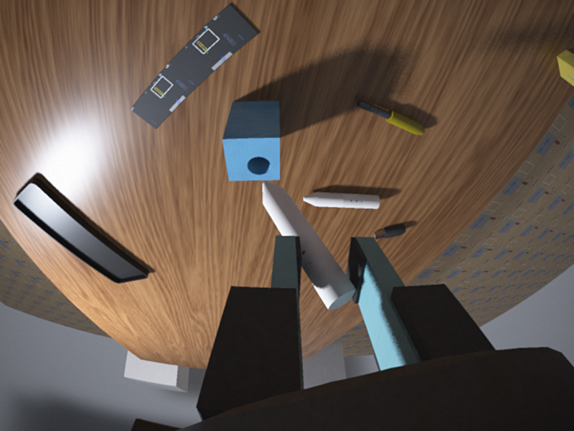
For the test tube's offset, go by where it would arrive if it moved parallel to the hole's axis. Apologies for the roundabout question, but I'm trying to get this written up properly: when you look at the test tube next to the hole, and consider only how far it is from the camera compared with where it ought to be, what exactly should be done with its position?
Move it farther from the camera

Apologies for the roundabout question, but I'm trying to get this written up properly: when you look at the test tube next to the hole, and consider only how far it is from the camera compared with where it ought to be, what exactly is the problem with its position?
It's too close to the camera

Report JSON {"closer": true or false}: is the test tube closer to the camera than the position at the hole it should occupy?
{"closer": true}

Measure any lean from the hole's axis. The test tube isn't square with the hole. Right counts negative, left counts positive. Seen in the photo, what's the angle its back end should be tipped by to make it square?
25°

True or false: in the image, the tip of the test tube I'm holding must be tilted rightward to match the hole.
True

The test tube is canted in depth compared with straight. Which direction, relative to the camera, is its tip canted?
Away from the camera

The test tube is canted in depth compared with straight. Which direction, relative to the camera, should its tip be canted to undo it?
Toward the camera

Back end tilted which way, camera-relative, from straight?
Toward the camera.

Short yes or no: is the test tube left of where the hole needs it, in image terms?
No

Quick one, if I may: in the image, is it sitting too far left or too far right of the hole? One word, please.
right
